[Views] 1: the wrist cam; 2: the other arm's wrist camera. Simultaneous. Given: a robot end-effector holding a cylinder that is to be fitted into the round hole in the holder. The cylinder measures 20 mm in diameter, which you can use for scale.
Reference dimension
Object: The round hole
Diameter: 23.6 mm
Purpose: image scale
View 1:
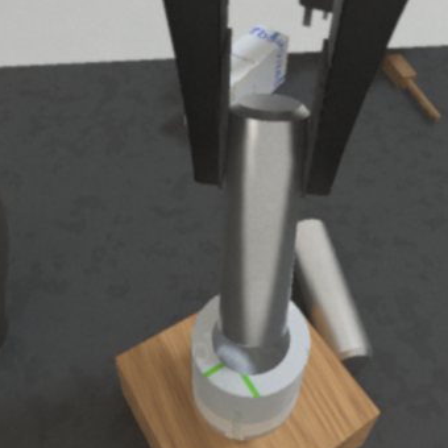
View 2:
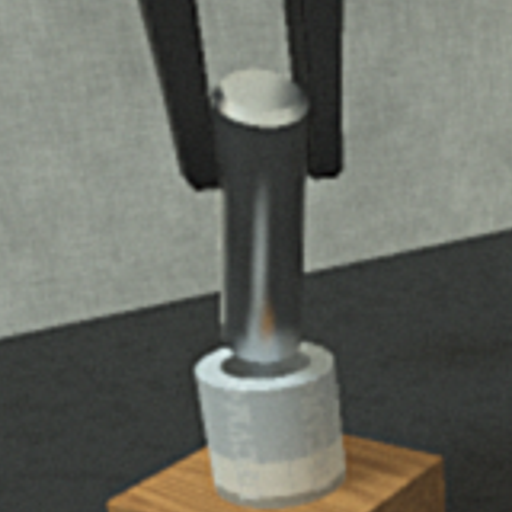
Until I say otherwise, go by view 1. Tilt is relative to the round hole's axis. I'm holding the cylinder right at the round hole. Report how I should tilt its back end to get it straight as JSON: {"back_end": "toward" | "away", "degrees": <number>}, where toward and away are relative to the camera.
{"back_end": "toward", "degrees": 23.2}
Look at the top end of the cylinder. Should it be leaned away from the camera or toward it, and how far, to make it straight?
Toward the camera, 23.2 degrees
